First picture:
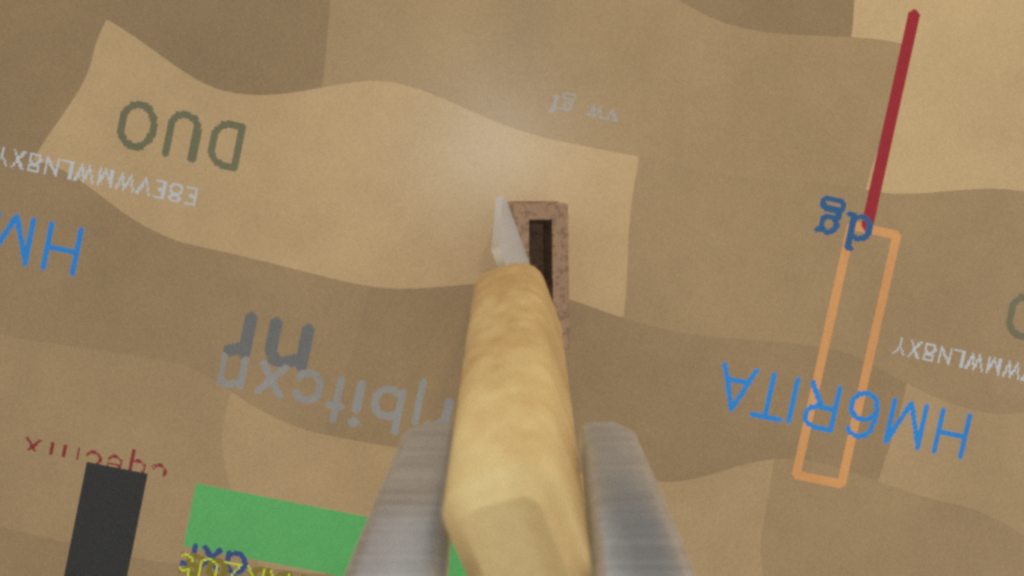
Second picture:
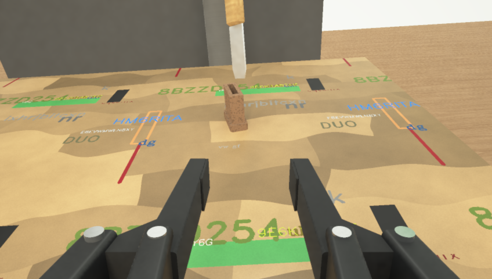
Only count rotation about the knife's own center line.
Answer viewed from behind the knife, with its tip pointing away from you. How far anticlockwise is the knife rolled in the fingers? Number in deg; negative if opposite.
19
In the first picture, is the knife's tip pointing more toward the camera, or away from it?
Away
